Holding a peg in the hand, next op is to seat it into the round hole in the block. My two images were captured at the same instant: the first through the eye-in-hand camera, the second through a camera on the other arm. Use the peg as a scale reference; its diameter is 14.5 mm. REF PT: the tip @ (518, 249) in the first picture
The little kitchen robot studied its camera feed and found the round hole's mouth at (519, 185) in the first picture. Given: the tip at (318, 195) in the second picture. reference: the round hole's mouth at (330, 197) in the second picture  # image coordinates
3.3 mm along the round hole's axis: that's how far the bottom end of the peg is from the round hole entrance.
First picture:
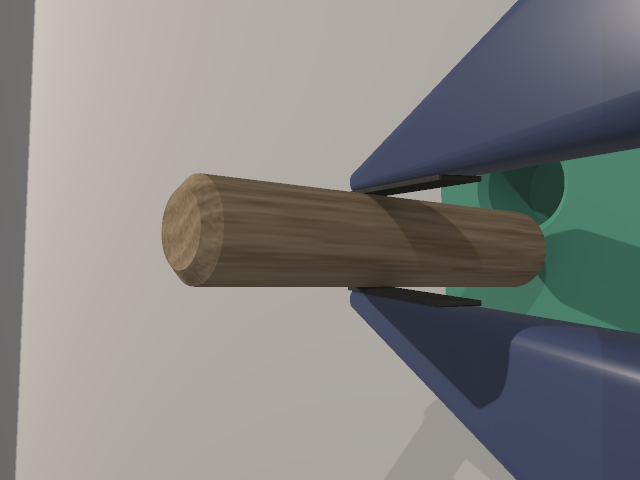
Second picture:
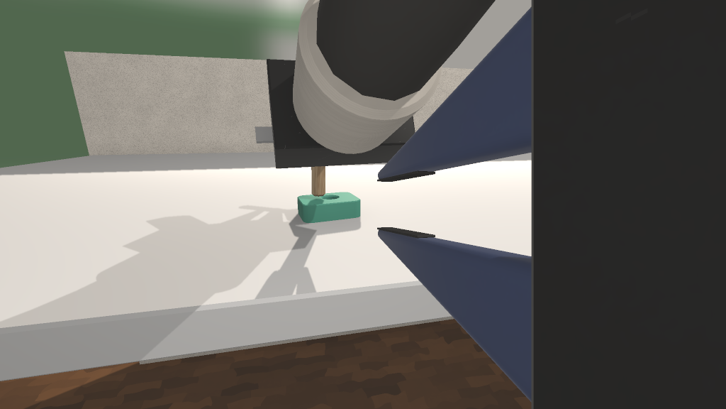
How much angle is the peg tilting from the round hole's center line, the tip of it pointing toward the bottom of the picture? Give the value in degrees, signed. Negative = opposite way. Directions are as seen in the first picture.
2
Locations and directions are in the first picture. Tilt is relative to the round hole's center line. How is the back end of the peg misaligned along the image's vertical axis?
Tilted up
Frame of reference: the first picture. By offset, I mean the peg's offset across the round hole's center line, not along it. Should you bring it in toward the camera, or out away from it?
Out away from it
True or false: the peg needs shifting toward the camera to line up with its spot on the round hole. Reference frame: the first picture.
False
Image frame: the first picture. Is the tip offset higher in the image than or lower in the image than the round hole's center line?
Lower
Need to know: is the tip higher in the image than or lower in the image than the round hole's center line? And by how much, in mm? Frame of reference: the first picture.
Lower, 13 mm
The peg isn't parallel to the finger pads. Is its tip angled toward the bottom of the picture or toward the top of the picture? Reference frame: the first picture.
Down
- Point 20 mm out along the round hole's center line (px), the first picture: (455, 177)
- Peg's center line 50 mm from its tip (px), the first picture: (320, 237)
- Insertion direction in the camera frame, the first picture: [0.78, 0.01, 0.63]
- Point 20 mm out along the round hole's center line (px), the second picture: (329, 179)
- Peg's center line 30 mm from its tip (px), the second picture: (318, 167)
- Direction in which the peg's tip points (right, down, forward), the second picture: [-0.03, 0.97, 0.25]
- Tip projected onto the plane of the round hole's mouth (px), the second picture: (318, 198)
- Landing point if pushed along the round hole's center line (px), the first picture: (528, 250)
